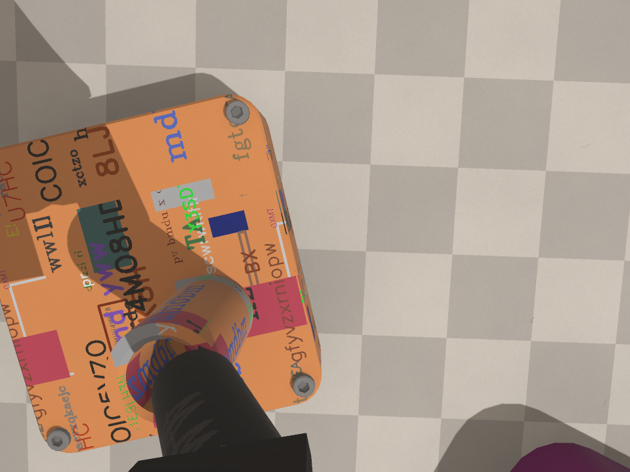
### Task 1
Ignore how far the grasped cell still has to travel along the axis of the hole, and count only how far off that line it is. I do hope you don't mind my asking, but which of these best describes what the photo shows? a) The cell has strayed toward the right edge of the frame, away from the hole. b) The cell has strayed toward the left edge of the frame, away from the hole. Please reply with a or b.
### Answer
a
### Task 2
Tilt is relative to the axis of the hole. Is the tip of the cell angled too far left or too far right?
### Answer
Too far left
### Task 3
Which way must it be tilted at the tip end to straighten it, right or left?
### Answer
right
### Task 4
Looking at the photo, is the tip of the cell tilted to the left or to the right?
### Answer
To the left.
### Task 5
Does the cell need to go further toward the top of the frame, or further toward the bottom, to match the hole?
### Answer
Further toward the bottom
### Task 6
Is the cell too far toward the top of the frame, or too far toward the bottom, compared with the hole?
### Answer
Too far toward the top
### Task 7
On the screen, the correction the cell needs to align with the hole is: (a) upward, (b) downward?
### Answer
(b) downward
